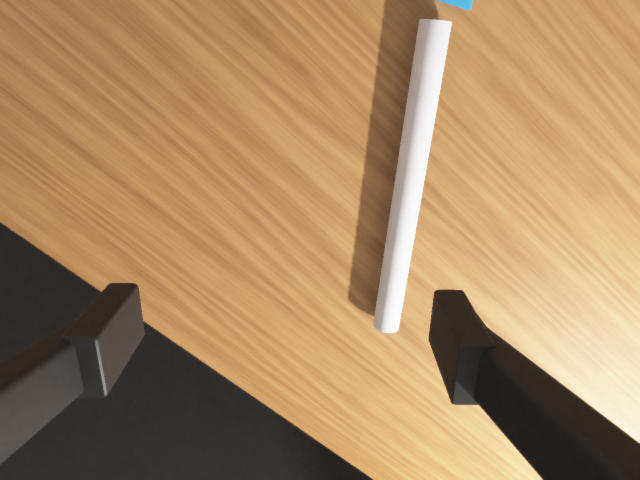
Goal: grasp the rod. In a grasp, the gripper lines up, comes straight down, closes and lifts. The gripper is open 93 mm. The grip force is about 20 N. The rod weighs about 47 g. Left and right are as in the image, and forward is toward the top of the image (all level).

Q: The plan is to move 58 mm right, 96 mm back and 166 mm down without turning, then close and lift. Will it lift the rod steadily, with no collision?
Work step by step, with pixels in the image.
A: Open fingertips: (322, 309) and (452, 311)
Their height above the table: 7 mm
Way in: clear.
The fingers overlap it by 12 mm from their tips.
Width at the pads: 18 mm
Once gripped, the pads press on it head-on.
Weight: about 47 g
Center of mass: (407, 191), 89 mm horizontally from the middle of where it's gripped
The pads can hold that.
Answer: Yes.
